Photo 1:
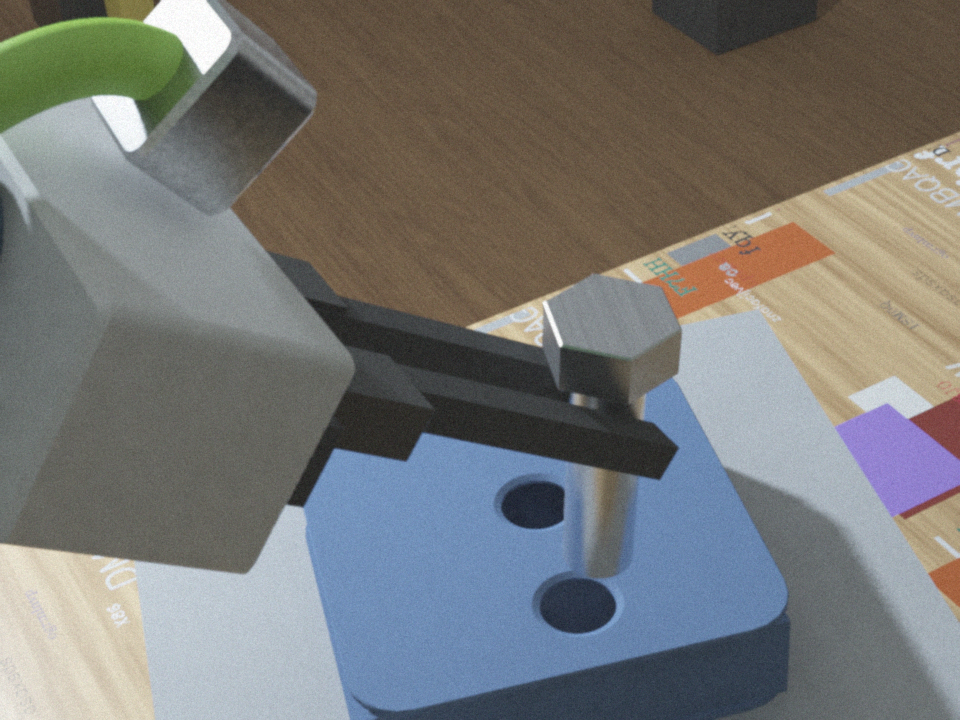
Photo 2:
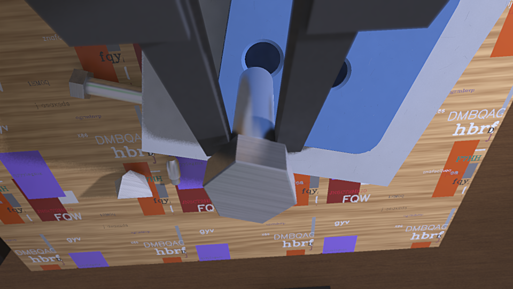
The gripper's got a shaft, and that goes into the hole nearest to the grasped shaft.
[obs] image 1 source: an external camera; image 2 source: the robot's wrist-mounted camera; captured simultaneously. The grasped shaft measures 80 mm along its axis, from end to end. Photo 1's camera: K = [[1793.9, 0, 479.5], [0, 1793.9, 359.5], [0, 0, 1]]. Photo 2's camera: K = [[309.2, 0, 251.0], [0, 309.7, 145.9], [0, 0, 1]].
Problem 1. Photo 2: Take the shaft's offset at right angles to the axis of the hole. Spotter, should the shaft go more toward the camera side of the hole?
Yes

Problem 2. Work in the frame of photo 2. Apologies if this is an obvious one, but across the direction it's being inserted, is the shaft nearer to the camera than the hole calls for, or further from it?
further

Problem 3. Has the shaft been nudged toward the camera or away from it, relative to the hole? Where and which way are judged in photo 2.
Away from it

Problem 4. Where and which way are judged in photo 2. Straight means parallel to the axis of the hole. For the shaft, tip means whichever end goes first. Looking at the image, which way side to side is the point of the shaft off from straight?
Right

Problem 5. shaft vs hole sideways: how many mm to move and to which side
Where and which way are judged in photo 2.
5.0 mm, right

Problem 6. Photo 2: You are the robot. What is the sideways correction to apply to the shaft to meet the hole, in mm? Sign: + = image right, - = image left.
+5.0 mm

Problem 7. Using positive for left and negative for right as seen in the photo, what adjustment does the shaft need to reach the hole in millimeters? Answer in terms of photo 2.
-5.0 mm

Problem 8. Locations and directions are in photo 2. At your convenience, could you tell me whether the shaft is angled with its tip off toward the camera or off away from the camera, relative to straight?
Toward

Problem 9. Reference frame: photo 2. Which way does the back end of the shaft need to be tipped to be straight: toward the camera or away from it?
The back end needs to be tipped toward the camera.

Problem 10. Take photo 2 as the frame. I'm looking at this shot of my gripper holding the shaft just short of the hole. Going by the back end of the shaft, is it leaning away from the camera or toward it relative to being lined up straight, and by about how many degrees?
Away from the camera, 2°
